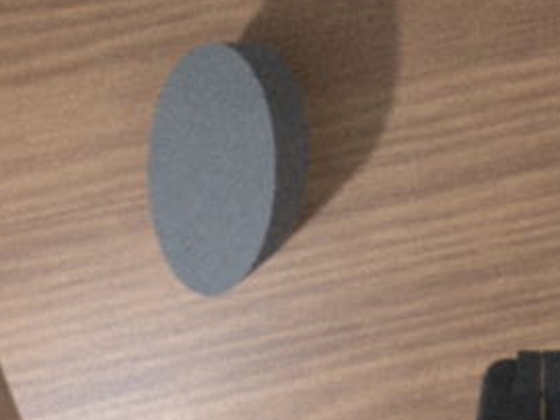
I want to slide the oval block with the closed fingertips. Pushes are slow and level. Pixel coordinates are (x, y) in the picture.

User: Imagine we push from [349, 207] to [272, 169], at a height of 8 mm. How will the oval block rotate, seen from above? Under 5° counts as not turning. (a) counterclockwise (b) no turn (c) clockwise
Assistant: b
